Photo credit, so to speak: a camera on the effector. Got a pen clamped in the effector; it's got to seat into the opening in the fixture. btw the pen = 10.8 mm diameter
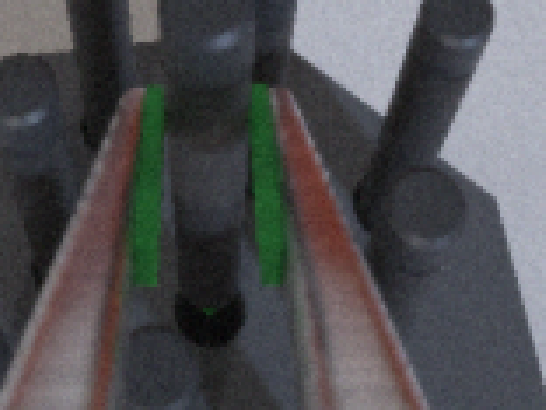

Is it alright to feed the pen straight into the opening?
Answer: Yes. It's lined up and straight, so push it straight in.
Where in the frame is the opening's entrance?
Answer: (209, 309)
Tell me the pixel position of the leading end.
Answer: (209, 312)
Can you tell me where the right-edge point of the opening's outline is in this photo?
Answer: (244, 309)
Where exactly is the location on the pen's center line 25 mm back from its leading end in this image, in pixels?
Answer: (209, 275)
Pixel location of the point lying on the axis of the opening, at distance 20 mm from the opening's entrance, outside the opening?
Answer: (211, 280)
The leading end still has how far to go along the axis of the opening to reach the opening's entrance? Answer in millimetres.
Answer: Can't tell exactly when looking along the axis: probably 0 to 9 mm. A side view would settle it.
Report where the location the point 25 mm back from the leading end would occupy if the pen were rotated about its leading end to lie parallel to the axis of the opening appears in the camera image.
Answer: (211, 275)
